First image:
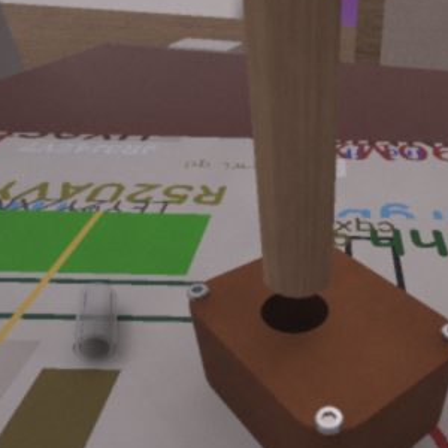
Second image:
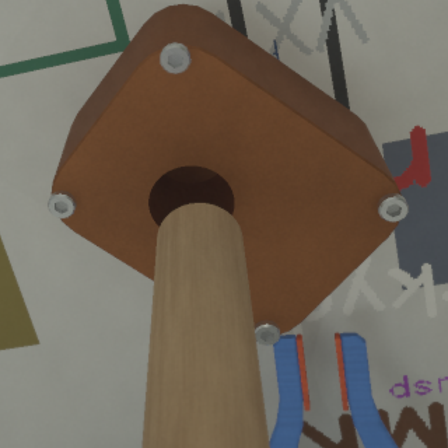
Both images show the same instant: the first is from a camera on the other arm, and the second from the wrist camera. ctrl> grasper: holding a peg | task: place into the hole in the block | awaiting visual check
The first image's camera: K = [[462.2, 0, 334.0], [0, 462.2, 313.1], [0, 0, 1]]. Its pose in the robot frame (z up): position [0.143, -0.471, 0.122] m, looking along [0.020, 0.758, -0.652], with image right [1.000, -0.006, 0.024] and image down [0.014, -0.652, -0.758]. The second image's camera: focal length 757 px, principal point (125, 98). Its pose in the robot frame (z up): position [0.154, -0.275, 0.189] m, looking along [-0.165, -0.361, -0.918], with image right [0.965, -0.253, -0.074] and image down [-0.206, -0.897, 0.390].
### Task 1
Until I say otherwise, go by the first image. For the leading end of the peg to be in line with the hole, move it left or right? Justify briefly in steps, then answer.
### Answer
Tip at (298, 282), hole at (294, 310)
Gap along the axis ≈ 11.6 mm
Pushed straight in, it lands at (299, 314)
Its miss has a component of 4.3 px right
Scale that way ≈ 3.38 px/mm
Offset = 4.3 / 3.38 = 1.3 mm
Answer: Left
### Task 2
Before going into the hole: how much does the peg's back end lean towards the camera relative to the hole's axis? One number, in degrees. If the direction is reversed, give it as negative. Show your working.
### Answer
If it were straight, the peg would be seen about 53° from end-on
It's seen about 55° from end-on
Its back end leans 55 - 53 = 2° away from the camera, so its tip points towards the camera
Answer: -2
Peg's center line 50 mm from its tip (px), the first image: (294, 88)
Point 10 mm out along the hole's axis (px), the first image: (293, 283)
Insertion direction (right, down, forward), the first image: [-0.02, 0.76, 0.65]
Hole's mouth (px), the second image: (191, 203)
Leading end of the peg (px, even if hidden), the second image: (199, 236)
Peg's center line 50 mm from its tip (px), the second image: (204, 397)
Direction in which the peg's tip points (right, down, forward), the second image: [0.08, -0.35, 0.93]
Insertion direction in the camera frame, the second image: [0.07, -0.39, 0.92]
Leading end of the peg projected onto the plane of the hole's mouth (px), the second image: (198, 208)
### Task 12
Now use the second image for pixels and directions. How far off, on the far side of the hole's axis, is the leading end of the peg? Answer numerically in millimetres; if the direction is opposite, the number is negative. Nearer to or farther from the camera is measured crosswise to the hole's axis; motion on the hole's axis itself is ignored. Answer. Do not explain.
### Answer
+1.4
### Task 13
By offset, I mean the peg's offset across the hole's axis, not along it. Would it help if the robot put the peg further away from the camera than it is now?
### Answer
No
